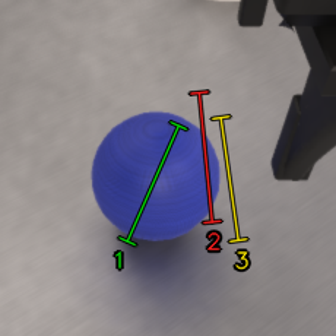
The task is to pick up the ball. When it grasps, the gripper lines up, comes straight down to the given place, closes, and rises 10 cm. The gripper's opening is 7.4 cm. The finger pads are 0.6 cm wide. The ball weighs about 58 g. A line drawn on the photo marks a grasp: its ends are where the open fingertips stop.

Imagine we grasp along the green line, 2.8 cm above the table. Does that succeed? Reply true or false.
true
